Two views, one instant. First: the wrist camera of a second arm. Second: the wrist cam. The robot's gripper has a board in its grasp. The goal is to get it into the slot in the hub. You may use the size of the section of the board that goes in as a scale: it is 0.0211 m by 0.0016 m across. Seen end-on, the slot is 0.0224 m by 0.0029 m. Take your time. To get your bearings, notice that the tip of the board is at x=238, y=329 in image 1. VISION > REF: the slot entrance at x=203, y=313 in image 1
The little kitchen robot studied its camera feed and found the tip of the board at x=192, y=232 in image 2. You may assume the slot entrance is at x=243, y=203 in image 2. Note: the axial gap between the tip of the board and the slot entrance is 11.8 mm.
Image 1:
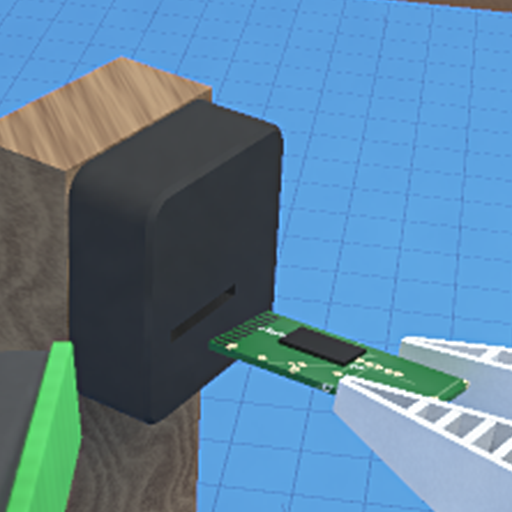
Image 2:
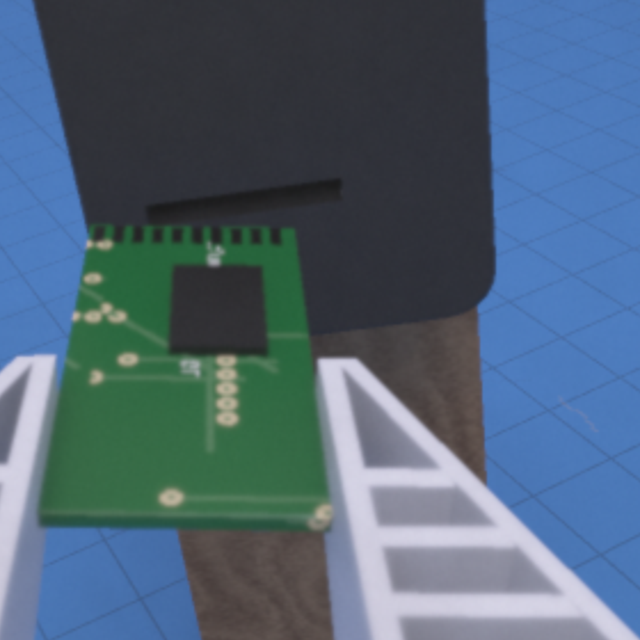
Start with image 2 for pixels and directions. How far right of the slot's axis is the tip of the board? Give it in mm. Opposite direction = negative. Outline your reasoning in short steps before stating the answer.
Tip at x=192, y=232, slot at x=243, y=203
Gap along the axis ≈ 11.8 mm
Pushed straight in, it lands at x=192, y=181
Its miss has a component of 50.3 px left
Scale that way ≈ 8.88 px/mm
Offset = 50.3 / 8.88 = 5.7 mm
=> -5.7
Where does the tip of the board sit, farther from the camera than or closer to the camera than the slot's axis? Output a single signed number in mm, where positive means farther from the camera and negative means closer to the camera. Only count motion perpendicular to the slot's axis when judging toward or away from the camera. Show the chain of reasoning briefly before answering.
Image 2: tip at x=192, y=232, slot at x=243, y=203
Image 1: tip at x=238, y=329, slot at x=203, y=313
Let g be the gap along the axis, d the offset away from image 2's camera, and s the offset to the right in image 2
s ≈ -5.7 mm
In image 2 it looks 2.7 mm out along the axis: 0.47 g + 0.88 d + 0.04 s = 2.7
In image 1 it looks 7.4 mm out along the axis: 0.88 g + 0.24 d + 0.41 s = 7.4
Solving: g = 11.9 mm, d = -3.0 mm
=> -3.0
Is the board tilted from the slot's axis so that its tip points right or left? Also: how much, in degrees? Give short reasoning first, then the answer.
Tip at x=192, y=232
30 mm back along its center line: x=187, y=399
If it were straight, that would be at x=189, y=410
The difference has a component of 1.4 px left
At about 12.11 px/mm, that's 1.4 / 12.11 = 0.1 mm
Its back end leans asin(0.1 / 30) = 0° that way
=> 0°
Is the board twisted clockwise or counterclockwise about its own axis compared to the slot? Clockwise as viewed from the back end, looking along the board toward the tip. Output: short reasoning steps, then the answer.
Across its tip, its midline runs from x=90, y=231 to x=293, y=234
Matched to the slot, that would run from x=92, y=246 to x=292, y=218
So it's rolled about 10° clockwise
=> clockwise
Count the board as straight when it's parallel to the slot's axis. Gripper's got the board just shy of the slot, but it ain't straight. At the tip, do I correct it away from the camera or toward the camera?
Toward
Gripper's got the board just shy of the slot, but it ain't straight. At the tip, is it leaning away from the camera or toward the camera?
Away
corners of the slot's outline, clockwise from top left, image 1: x=170, y=331, x=235, y=283, x=234, y=295, x=170, y=343
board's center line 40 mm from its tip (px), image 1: x=418, y=394
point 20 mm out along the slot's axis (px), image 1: x=287, y=346
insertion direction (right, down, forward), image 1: [-0.86, -0.32, 0.39]
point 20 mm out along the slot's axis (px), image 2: x=249, y=297
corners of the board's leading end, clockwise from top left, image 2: x=90, y=224, x=293, y=227, x=293, y=241, x=90, y=238
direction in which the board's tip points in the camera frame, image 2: [0.01, -0.48, 0.88]
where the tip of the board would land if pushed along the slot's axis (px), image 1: x=188, y=309
